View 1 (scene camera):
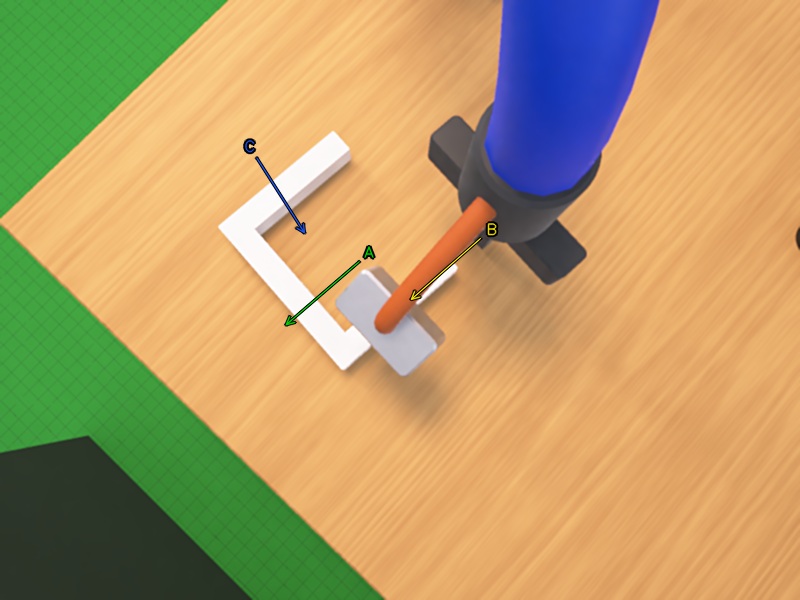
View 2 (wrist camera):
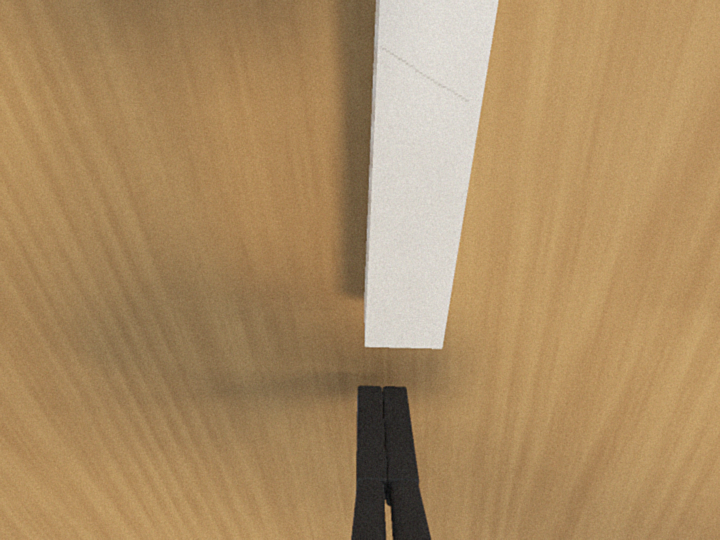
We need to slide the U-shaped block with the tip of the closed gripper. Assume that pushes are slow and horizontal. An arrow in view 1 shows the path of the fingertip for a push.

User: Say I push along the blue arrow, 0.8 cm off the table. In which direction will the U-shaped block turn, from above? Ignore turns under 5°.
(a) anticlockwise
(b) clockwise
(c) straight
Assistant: c

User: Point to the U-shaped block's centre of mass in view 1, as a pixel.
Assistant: [324, 262]
